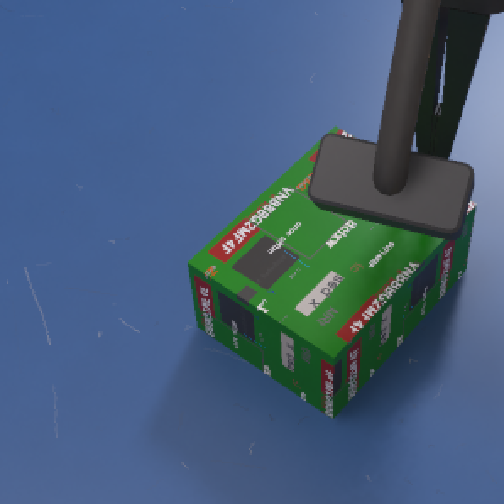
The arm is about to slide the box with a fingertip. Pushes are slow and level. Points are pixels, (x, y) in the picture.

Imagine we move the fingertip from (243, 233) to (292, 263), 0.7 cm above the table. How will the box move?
It slides along with almost no turn.
